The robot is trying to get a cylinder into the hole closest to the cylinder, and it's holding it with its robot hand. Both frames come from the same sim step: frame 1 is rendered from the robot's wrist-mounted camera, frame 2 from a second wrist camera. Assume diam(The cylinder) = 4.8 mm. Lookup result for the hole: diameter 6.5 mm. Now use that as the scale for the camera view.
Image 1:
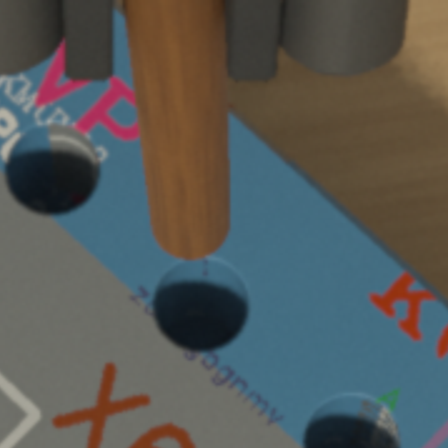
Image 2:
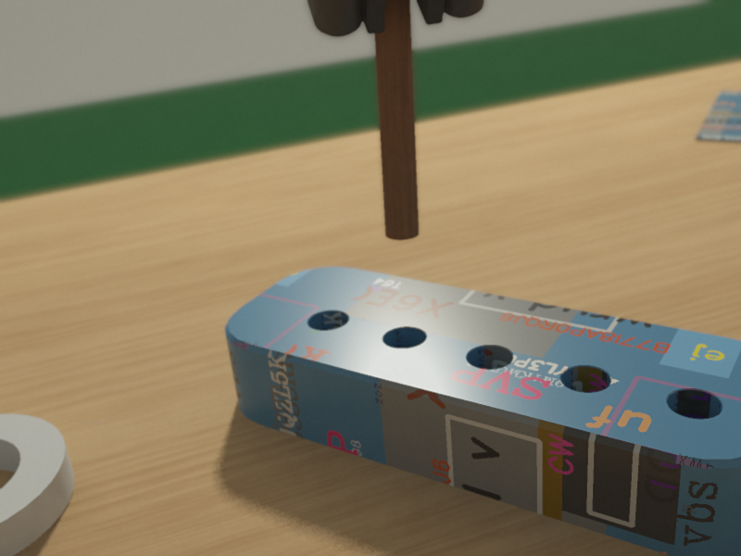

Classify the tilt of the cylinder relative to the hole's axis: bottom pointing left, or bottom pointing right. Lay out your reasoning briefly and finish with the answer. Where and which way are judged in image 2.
Bottom at (402,234)
30 mm back along its center line: (391,13)
If it were straight, that would be at (385,14)
The difference has a component of 7.0 px right
At about 7.91 px/mm, that's 7.0 / 7.91 = 0.9 mm
Its back end leans asin(0.9 / 30) = 2° that way, so its bottom points left
Answer: left
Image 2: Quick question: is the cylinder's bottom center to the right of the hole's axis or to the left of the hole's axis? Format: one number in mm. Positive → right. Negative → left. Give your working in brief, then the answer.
Bottom at (402,234), hole at (404,337)
Gap along the axis ≈ 16.6 mm
Pushed straight in, it lands at (410,336)
Its miss has a component of 5.7 px right
Scale that way ≈ 6.69 px/mm
Offset = 5.7 / 6.69 = 0.9 mm
Answer: +0.9
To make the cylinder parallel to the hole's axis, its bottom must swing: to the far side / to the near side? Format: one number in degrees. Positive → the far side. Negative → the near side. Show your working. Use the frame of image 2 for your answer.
If it were straight, the cylinder would be seen about 67° from end-on
It's seen about 69° from end-on
Its back end leans 69 - 67 = 2° to the far side, so its bottom points to the near side
Answer: +2
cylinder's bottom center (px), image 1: (190,221)
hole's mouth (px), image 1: (201,304)
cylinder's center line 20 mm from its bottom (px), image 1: (181,96)
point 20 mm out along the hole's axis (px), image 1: (206,200)
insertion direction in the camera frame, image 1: [0.03, 0.11, 0.99]
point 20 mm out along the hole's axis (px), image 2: (394,212)
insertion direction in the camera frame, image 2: [0.09, 0.90, 0.43]
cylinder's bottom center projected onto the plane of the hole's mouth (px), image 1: (187,305)
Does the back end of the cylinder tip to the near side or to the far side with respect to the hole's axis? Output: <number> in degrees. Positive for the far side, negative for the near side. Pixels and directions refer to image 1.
-1
